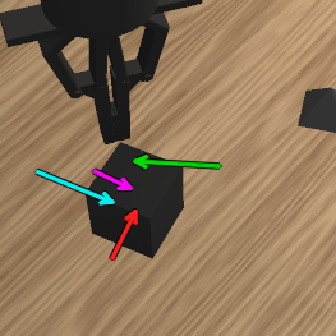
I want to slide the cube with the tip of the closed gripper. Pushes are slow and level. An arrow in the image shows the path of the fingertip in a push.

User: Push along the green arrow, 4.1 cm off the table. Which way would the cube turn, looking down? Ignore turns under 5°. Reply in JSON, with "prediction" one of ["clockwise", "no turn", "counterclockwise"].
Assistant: {"prediction": "counterclockwise"}
